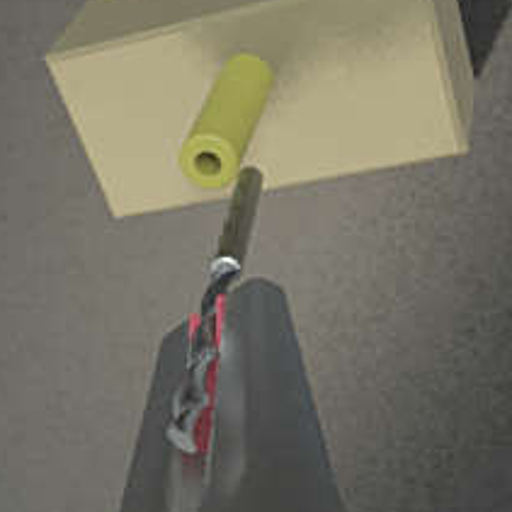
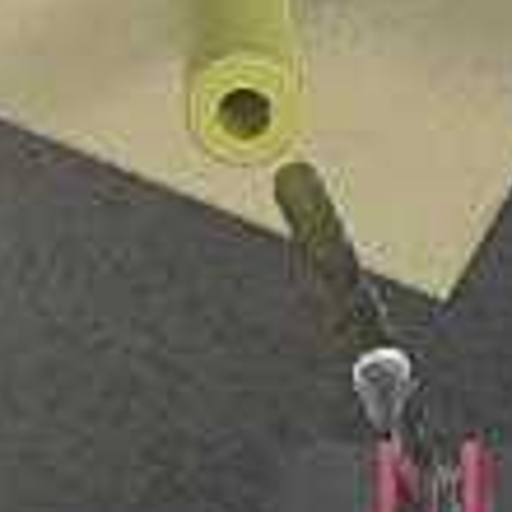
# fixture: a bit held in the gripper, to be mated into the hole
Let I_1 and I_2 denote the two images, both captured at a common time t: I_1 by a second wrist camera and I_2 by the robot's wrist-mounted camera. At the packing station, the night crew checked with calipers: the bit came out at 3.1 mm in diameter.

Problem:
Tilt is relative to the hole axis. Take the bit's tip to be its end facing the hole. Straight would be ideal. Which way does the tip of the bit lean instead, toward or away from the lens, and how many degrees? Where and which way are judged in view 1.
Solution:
Away from the lens, 7°
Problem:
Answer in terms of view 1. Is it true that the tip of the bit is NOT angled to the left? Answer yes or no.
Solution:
no
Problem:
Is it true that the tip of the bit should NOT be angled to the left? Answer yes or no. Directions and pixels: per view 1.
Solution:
yes
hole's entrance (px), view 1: (207, 163)
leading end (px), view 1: (250, 177)
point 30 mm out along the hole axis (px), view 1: (140, 311)
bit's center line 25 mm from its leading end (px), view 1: (223, 279)
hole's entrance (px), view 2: (244, 114)
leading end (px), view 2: (295, 182)
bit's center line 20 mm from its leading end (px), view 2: (367, 344)
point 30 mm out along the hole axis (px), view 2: (270, 377)
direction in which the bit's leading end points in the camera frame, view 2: [-0.24, -0.58, 0.78]
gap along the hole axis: 0 mm
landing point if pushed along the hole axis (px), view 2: (295, 180)
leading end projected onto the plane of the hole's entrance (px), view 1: (251, 176)
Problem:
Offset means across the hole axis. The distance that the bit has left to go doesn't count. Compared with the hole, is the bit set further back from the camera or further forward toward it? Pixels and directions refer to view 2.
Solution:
Further back
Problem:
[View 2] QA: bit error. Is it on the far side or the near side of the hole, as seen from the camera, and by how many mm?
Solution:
Far side, 5 mm
